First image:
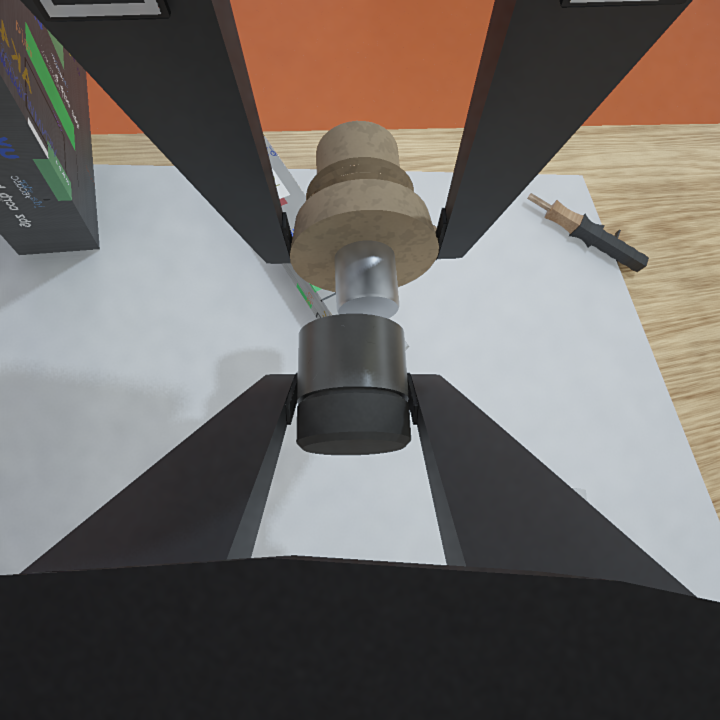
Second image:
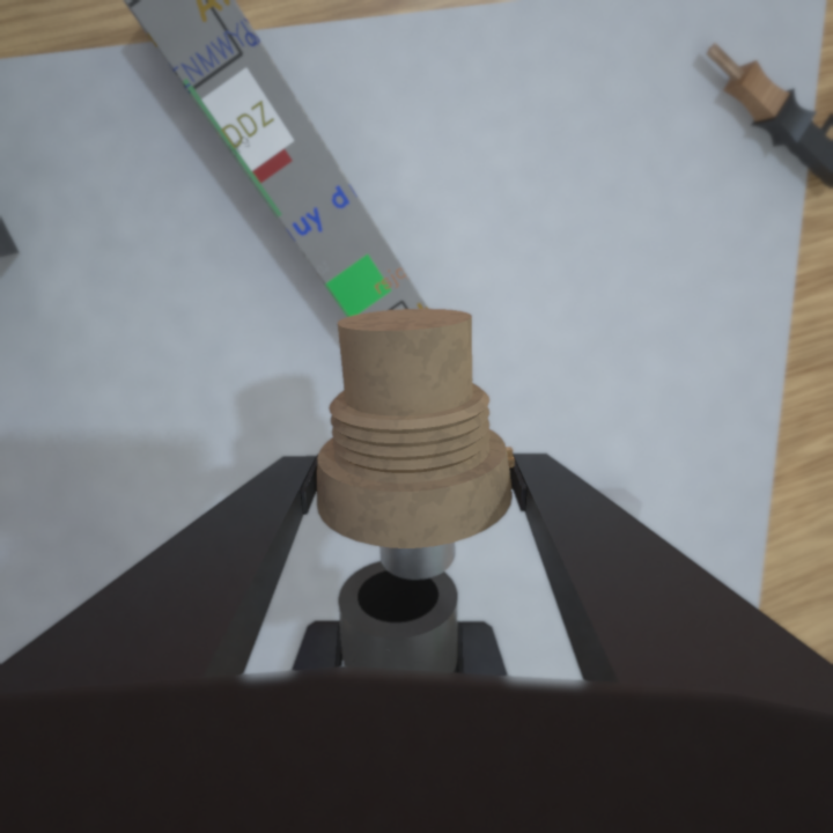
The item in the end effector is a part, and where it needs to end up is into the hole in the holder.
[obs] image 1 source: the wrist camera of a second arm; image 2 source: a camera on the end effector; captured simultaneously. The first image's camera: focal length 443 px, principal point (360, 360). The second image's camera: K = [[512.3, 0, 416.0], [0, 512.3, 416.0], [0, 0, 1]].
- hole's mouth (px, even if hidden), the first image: (351, 336)
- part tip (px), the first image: (368, 310)
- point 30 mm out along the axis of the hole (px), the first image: (349, 235)
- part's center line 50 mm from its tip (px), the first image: (357, 160)
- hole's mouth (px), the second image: (398, 593)
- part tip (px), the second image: (418, 556)
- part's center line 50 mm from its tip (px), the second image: (405, 328)
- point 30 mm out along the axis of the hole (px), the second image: (393, 470)
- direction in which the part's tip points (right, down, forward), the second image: [0.05, 0.94, 0.34]
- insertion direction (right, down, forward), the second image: [0.02, 0.94, 0.34]
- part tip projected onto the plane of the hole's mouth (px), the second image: (418, 587)
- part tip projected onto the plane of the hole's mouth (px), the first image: (369, 339)
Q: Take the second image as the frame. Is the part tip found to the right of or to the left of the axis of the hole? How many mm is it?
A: right, 4.6 mm
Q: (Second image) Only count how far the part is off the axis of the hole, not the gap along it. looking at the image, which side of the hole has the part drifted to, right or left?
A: right
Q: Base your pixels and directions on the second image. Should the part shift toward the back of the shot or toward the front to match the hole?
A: Toward the front
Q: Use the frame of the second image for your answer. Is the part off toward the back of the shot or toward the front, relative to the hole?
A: Toward the back
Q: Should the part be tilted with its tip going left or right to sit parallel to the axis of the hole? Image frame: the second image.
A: left
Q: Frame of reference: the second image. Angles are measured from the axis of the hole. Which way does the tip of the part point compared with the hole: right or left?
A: Right
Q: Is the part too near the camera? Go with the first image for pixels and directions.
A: No
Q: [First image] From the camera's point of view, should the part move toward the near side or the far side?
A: Toward the near side.
